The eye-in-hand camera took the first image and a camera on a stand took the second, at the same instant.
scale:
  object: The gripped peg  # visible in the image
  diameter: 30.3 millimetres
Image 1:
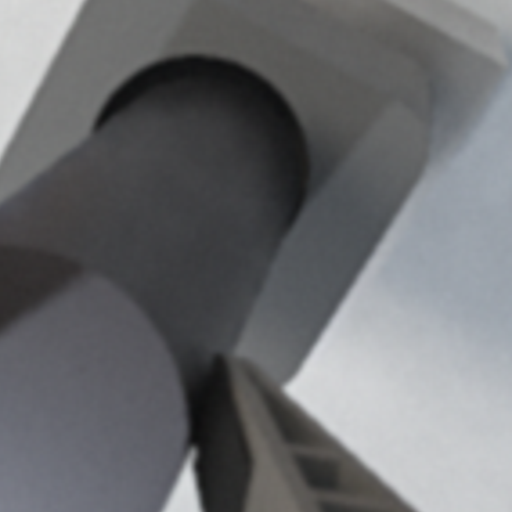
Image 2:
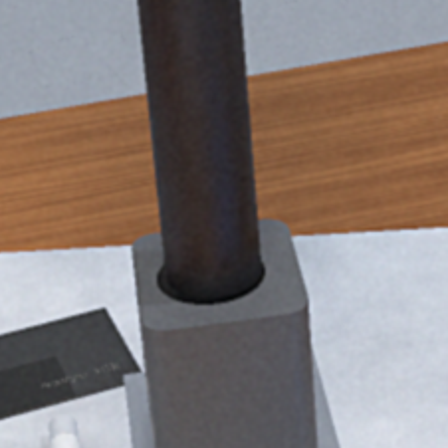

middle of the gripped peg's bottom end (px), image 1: [200, 176]
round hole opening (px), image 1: [196, 166]
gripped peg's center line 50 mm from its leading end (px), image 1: [141, 250]
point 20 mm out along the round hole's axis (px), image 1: [174, 191]
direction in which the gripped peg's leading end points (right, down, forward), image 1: [0.25, -0.19, 0.95]
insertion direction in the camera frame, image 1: [0.26, -0.19, 0.95]
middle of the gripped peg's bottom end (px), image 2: [213, 271]
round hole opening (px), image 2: [211, 274]
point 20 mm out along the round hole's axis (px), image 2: [206, 219]
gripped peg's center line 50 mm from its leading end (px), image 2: [200, 129]
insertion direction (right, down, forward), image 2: [0.05, 0.90, 0.43]
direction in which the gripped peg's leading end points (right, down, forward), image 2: [0.05, 0.90, 0.42]
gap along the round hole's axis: 0.3 mm
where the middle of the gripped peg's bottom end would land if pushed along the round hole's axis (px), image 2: [213, 272]
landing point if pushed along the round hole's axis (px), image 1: [200, 176]
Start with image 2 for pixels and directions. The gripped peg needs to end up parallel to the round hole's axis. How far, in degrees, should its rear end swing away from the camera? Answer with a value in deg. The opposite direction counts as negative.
0
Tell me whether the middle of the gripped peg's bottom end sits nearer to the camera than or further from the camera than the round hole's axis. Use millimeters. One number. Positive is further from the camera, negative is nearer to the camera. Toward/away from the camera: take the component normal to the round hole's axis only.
1.3
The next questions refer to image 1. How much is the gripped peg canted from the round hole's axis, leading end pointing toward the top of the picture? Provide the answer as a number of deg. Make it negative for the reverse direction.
0
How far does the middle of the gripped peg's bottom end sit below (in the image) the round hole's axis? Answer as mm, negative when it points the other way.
1.5
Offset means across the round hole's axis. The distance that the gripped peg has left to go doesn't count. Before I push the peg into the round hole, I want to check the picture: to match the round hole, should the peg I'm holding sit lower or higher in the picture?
higher
